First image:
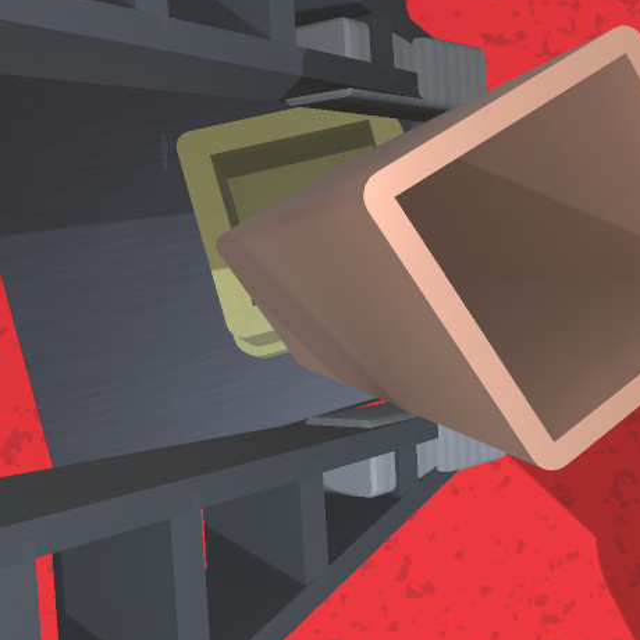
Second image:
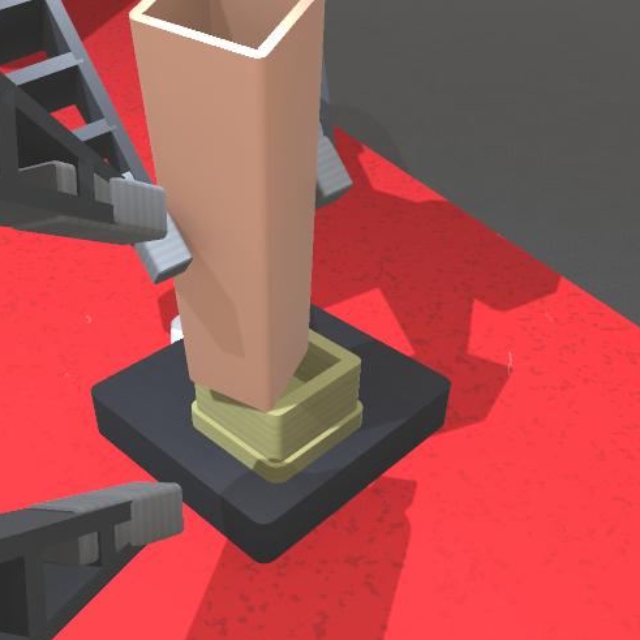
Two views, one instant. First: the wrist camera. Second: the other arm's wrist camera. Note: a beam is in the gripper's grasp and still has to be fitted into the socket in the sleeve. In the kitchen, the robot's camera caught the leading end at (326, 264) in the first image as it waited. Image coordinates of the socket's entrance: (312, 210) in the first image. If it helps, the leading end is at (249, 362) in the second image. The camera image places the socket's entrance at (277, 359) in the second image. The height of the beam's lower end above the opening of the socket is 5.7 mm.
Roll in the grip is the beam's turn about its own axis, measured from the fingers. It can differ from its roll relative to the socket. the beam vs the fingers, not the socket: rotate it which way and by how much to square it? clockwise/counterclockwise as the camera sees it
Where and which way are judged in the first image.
clockwise, 30°
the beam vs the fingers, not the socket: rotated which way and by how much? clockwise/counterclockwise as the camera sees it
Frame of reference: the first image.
counterclockwise, 30°
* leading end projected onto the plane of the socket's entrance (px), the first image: (328, 269)
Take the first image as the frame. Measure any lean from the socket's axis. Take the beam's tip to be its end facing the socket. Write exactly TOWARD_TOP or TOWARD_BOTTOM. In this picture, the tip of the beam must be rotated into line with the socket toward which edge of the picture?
TOWARD_BOTTOM
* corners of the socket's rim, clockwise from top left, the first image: (209, 155), (368, 119), (411, 263), (253, 306)
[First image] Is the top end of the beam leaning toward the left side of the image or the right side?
Right side
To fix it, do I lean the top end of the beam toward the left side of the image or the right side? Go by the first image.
Left side
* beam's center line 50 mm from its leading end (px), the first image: (388, 260)
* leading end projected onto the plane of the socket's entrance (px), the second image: (250, 375)
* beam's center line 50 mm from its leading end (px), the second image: (243, 257)
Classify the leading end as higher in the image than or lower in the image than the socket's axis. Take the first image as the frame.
lower
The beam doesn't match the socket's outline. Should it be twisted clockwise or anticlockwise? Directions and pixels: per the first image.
clockwise
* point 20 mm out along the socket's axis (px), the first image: (302, 187)
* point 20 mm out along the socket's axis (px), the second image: (276, 311)
